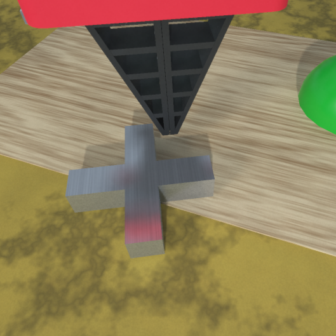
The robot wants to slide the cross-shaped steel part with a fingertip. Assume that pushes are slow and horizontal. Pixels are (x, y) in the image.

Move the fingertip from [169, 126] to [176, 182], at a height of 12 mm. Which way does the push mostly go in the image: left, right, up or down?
down

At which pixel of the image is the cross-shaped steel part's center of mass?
[142, 183]

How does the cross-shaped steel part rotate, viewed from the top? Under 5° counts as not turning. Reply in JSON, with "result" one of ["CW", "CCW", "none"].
{"result": "CW"}
